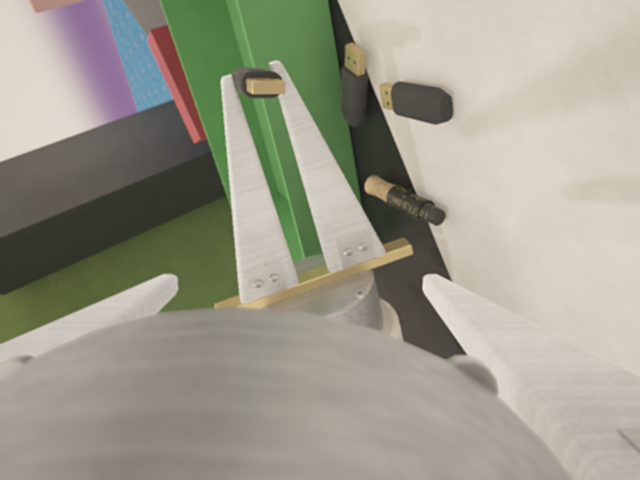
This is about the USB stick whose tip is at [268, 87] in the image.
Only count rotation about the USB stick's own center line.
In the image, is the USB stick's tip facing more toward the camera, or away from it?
toward
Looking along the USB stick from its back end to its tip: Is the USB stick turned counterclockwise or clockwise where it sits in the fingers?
counterclockwise
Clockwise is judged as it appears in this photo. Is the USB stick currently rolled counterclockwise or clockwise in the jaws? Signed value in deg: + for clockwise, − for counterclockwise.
17
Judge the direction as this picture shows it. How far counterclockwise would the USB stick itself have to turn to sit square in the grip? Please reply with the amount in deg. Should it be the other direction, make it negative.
17
